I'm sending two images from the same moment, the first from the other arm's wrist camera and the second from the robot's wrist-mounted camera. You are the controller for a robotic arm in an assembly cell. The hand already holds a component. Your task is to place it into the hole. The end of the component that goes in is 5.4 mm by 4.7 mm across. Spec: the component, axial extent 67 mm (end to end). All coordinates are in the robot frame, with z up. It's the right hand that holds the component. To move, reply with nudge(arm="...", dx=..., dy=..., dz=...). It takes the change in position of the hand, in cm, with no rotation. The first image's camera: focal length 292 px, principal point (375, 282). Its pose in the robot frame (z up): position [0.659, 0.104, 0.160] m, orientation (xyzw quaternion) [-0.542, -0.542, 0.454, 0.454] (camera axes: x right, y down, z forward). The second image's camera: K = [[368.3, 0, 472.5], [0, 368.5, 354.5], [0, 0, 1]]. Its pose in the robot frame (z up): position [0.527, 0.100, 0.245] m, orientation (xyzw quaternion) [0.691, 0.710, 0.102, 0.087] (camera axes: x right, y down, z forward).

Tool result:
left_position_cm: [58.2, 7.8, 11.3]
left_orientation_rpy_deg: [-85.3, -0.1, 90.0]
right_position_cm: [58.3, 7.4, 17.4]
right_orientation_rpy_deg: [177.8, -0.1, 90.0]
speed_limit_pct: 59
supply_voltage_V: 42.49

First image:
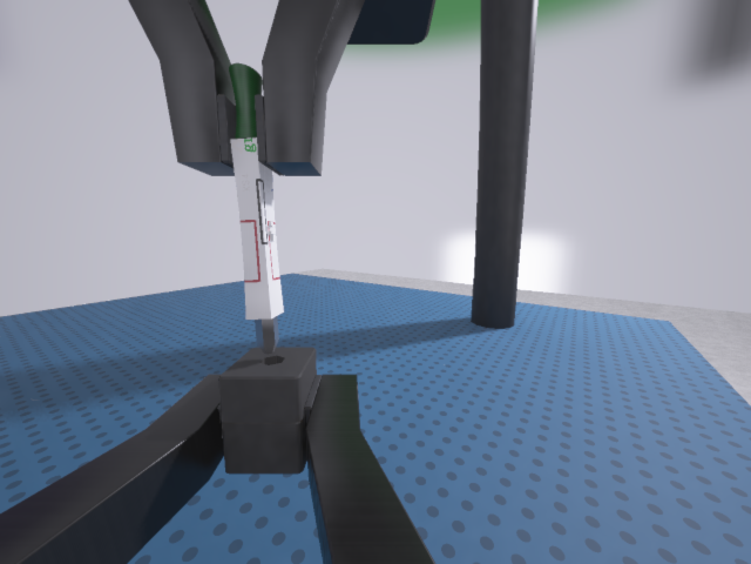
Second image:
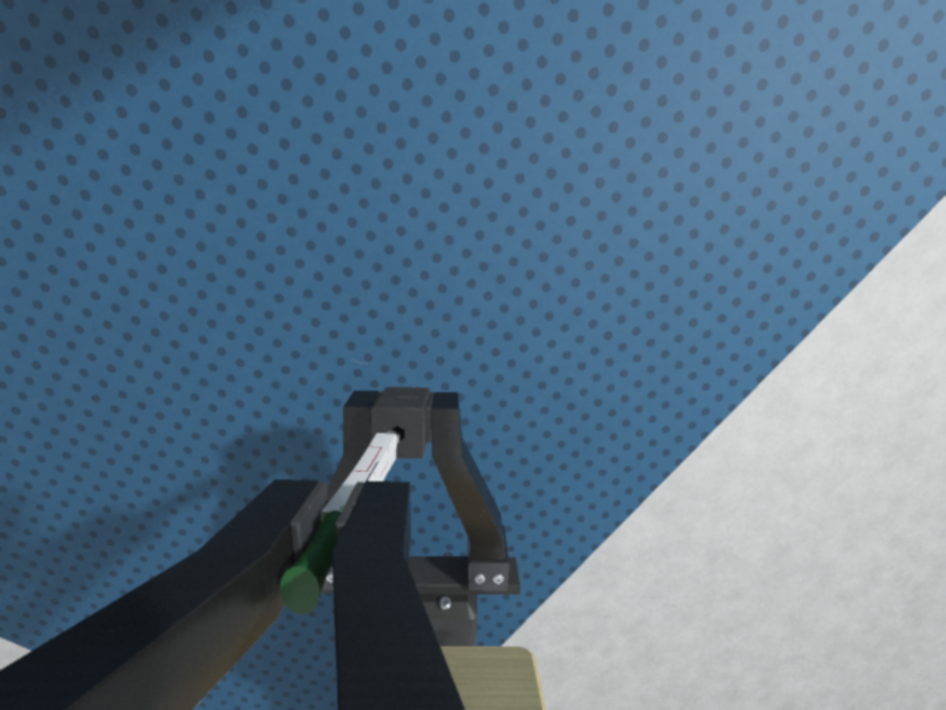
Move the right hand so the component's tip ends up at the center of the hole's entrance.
nudge(arm="right", dx=0.1, dy=0.1, dz=-0.2)
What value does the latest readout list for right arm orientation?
[177.8, -0.1, 90.0]
